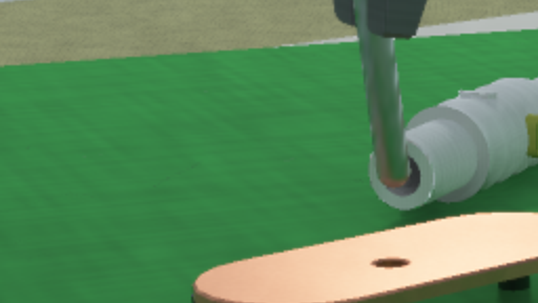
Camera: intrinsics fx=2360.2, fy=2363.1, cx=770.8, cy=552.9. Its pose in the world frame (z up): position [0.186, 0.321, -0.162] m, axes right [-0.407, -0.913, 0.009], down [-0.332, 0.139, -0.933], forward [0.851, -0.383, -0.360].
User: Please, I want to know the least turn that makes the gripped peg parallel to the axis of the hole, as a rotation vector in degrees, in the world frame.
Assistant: [7, 7, 0]
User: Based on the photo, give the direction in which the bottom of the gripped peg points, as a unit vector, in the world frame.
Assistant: [0.12, -0.11, -0.99]
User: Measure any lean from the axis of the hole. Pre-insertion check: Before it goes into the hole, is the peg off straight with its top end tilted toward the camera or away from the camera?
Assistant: Its top end is tilted 8.5° toward the camera.
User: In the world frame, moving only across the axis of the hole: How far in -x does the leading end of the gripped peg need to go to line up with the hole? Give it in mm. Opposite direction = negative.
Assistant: -3.1
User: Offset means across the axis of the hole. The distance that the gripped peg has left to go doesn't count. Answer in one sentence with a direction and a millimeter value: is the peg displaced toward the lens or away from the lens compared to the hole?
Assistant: It is displaced 2.9 mm toward the lens.
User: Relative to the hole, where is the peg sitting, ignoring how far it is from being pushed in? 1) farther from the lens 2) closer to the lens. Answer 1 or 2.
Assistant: 2
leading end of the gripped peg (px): (395, 186)
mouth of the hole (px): (390, 262)
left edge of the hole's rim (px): (372, 263)
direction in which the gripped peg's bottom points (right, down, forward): [0.05, 0.86, 0.50]
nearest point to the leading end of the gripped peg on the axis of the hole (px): (386, 182)
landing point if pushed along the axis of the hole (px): (399, 267)
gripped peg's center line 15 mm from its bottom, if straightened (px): (390, 77)
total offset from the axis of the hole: 3.1 mm
